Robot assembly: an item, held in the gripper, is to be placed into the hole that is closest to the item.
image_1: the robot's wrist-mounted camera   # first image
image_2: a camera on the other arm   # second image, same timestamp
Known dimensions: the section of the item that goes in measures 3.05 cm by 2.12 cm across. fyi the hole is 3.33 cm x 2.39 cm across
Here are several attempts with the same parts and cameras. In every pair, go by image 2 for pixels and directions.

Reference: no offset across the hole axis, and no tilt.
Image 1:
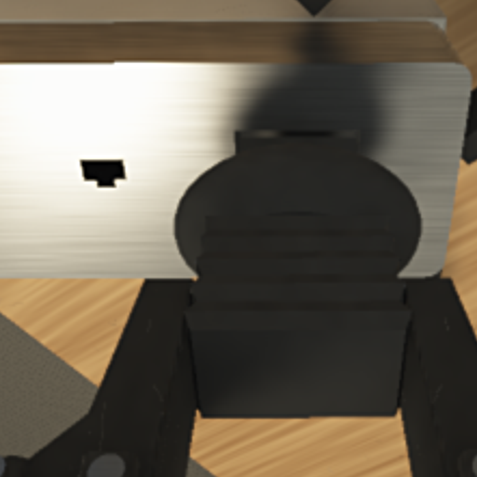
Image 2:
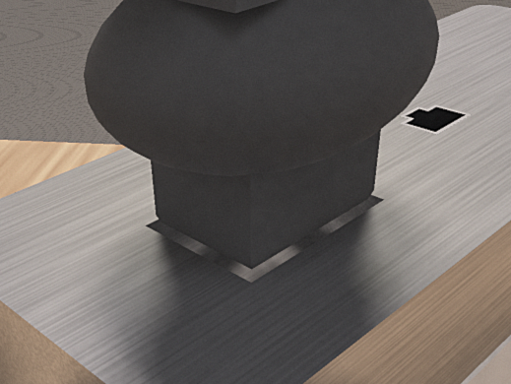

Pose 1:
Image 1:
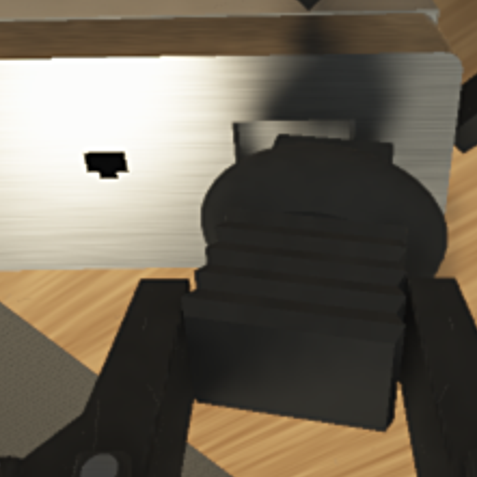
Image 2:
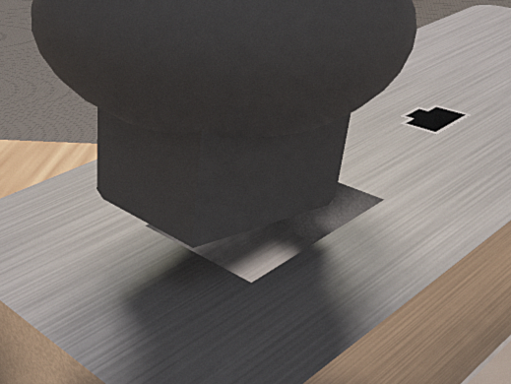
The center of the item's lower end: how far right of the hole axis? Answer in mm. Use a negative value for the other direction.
-8

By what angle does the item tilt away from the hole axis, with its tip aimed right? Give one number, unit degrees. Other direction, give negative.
-7

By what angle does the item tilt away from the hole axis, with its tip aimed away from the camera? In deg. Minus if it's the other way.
-7
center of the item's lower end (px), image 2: [218, 202]

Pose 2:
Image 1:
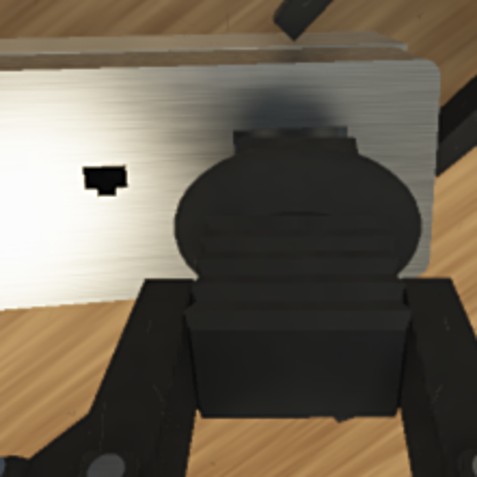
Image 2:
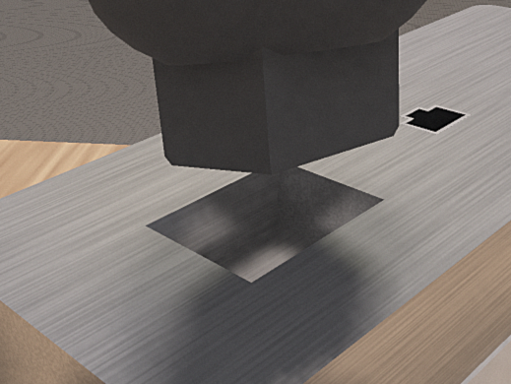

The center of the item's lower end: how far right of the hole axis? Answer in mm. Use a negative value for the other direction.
3

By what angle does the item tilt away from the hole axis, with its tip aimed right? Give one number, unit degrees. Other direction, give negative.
5

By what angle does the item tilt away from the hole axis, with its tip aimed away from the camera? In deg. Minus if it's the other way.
-15
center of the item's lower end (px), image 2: [284, 150]

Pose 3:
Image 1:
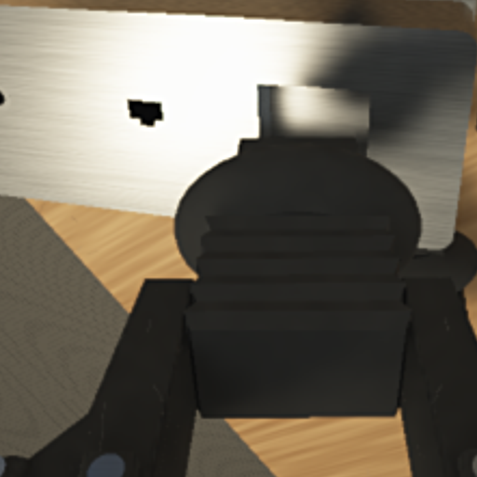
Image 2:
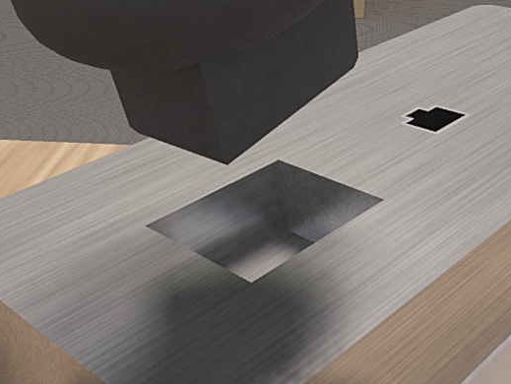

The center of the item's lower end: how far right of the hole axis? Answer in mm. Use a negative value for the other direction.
-3

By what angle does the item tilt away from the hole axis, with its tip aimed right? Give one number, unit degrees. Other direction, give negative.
11

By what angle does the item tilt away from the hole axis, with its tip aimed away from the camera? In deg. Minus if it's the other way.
8
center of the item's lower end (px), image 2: [245, 100]
